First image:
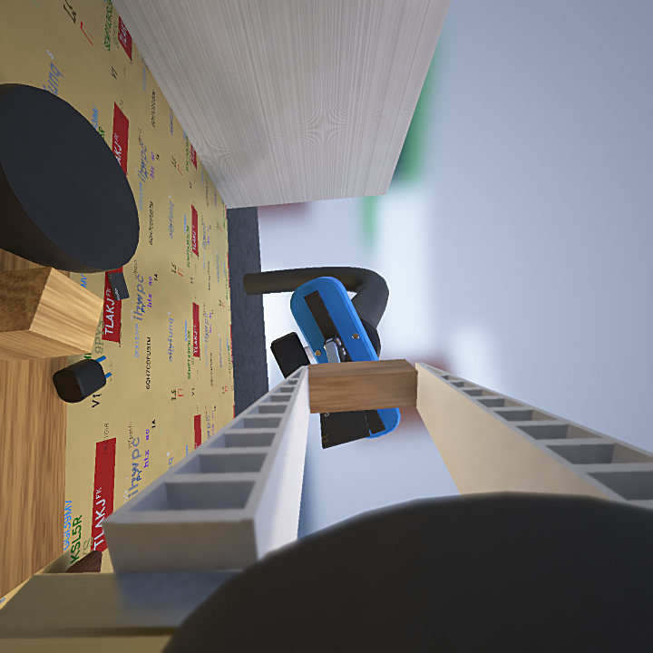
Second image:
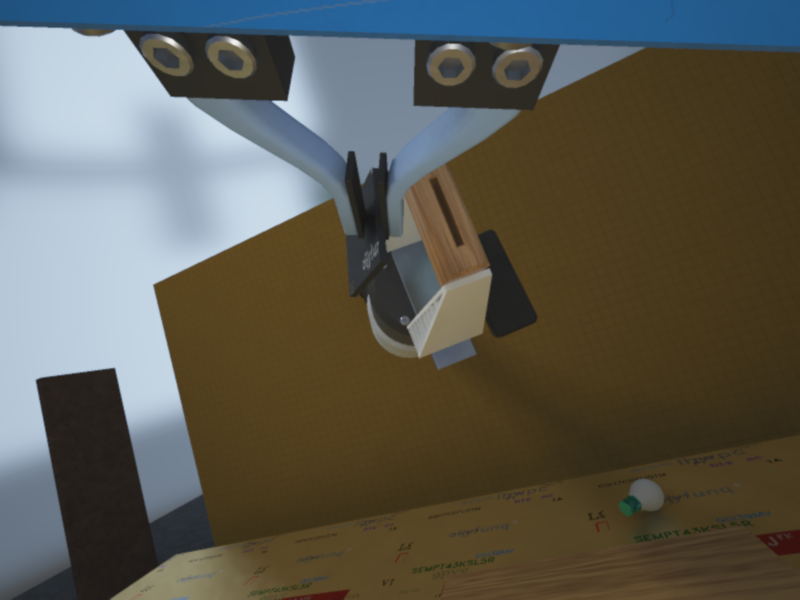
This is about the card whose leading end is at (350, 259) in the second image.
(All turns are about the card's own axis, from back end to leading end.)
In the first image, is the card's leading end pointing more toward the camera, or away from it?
toward
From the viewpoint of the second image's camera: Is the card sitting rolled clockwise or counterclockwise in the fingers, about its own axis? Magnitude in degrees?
counterclockwise, 9 degrees
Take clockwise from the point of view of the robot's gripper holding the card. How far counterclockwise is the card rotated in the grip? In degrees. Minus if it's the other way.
9
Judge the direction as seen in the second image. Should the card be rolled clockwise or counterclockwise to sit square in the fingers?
clockwise
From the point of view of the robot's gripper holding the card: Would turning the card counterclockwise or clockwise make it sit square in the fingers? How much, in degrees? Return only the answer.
clockwise, 9 degrees
